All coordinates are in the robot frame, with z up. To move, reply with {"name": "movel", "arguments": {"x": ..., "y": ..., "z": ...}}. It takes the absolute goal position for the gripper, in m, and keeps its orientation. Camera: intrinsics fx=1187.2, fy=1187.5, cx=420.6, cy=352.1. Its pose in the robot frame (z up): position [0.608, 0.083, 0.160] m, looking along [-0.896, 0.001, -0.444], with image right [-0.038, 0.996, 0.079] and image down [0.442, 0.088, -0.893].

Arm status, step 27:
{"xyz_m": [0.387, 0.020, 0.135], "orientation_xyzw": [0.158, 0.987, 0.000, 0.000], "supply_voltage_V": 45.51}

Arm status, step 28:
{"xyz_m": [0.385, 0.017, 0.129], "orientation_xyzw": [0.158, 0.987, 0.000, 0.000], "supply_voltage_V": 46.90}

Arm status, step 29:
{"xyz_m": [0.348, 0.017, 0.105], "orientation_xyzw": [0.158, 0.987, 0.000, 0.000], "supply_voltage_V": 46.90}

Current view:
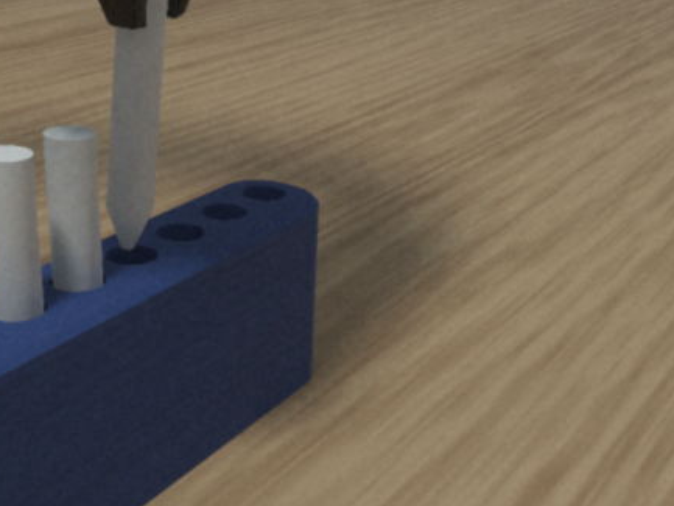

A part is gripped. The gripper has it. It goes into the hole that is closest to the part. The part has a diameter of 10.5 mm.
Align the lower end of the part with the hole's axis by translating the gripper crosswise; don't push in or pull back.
{"name": "movel", "arguments": {"x": 0.348, "y": 0.018, "z": 0.105}}
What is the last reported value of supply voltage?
46.90 V
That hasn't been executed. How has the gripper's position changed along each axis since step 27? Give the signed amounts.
[-0.039, -0.003, -0.030]
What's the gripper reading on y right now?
0.017 m
